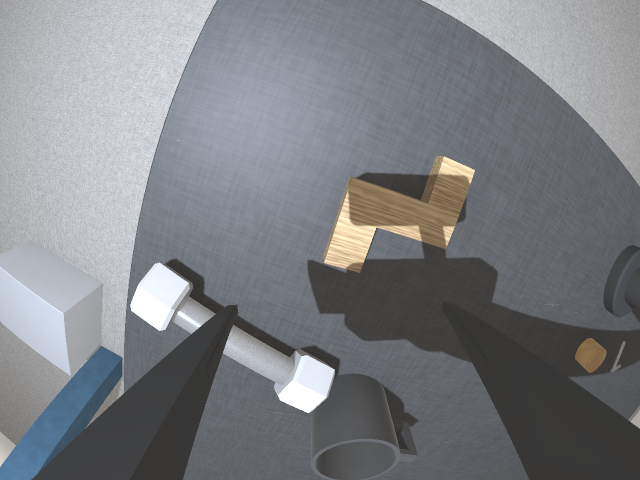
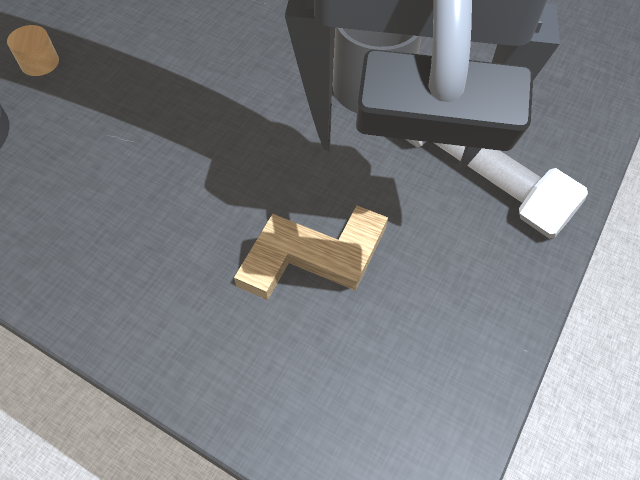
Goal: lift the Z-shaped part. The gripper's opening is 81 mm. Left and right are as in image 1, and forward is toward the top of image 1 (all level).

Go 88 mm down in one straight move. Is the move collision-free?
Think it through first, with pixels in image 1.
Path of the gripper's tip: (343, 310) to (332, 241)
Height above the table: 110 mm to 23 mm
Nothing is in the way.
Answer: Yes.
